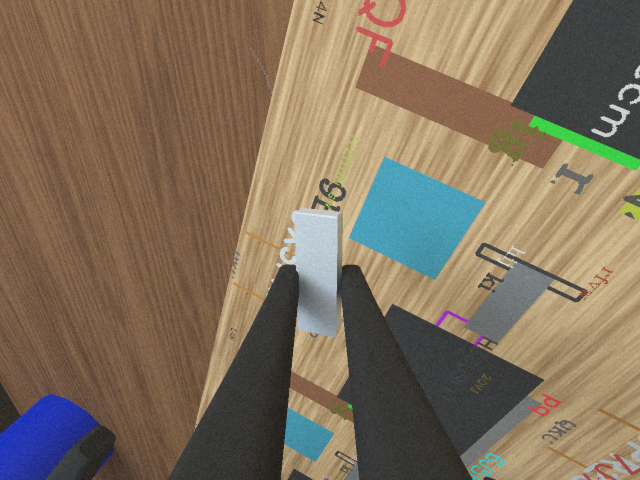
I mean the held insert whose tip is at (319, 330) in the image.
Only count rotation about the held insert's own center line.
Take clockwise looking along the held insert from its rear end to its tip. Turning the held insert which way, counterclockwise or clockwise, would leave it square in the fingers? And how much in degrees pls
20 degrees counterclockwise
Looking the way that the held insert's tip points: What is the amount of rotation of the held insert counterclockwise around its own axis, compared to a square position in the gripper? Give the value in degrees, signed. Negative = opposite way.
-20
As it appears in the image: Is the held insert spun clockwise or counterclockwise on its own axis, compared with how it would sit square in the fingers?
clockwise
